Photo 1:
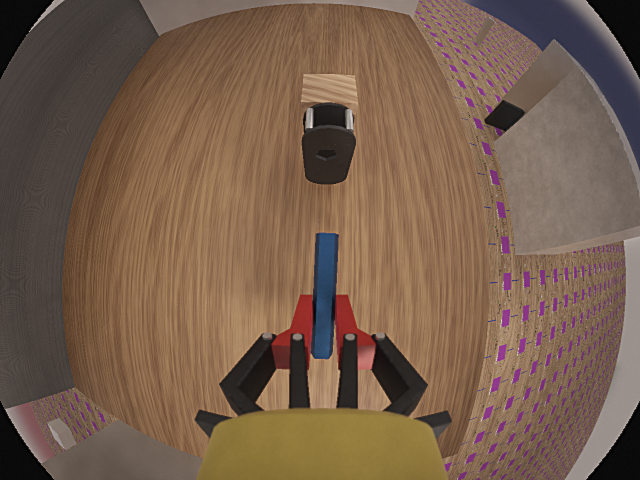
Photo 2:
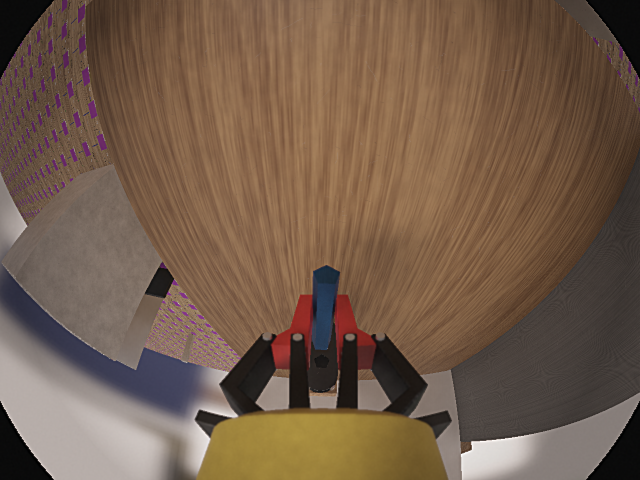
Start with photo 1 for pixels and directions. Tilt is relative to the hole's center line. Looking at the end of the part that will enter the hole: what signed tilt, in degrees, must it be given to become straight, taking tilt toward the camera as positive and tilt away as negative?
-6°
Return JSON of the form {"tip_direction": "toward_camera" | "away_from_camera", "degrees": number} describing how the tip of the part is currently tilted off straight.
{"tip_direction": "toward_camera", "degrees": 6}
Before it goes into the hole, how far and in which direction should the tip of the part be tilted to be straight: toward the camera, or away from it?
6° away from the camera
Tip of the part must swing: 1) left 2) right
1
